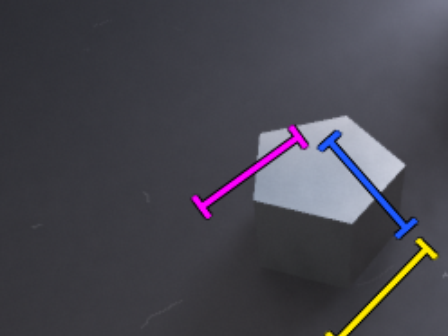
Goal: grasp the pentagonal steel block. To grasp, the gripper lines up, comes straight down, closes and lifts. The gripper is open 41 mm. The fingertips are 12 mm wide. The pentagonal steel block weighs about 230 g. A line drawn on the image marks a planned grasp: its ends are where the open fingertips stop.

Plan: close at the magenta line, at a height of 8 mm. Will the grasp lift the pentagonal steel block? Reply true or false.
false
